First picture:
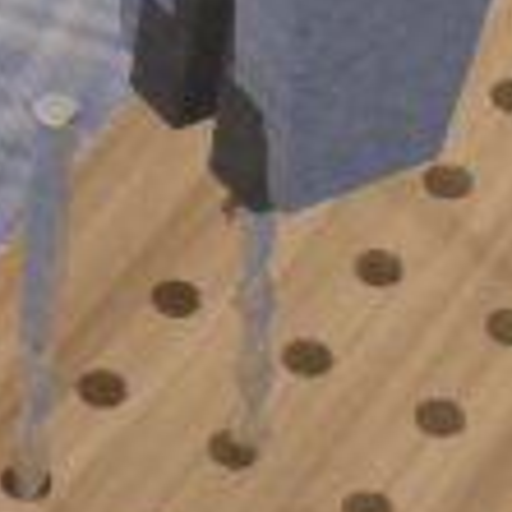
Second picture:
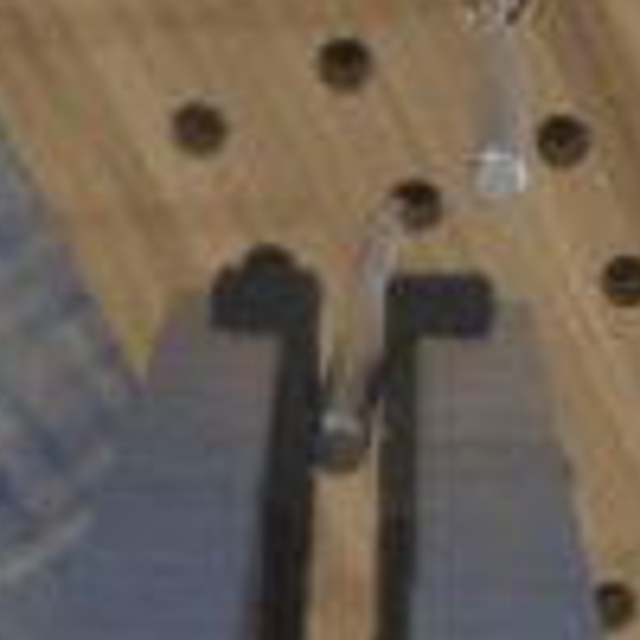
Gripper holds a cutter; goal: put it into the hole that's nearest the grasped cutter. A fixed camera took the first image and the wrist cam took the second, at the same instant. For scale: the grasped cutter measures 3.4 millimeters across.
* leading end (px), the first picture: (249, 437)
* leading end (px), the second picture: (389, 219)
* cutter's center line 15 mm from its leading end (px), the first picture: (252, 312)

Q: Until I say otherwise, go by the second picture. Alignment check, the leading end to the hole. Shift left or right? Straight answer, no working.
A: right

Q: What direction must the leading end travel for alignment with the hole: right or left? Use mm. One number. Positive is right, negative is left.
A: +2
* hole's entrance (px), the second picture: (414, 206)
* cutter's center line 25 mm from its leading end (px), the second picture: (368, 311)
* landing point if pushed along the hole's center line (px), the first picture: (246, 463)
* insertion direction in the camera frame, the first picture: [-0.02, 0.69, 0.72]
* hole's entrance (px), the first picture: (234, 449)
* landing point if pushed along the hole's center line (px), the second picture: (390, 205)
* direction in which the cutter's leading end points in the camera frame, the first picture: [0.05, 0.63, 0.77]
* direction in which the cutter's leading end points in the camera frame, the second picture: [0.02, -0.21, 0.98]

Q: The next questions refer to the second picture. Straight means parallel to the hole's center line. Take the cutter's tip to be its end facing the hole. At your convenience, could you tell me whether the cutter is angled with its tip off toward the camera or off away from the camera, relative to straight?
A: Away
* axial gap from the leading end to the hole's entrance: 3 mm
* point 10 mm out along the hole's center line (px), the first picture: (244, 359)

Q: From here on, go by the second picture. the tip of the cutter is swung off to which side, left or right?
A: right
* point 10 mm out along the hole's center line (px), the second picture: (411, 254)

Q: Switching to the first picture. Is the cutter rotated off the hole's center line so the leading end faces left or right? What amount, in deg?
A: 3° right

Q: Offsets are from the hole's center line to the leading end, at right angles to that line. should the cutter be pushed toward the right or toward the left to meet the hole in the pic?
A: toward the left

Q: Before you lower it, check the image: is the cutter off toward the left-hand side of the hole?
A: No
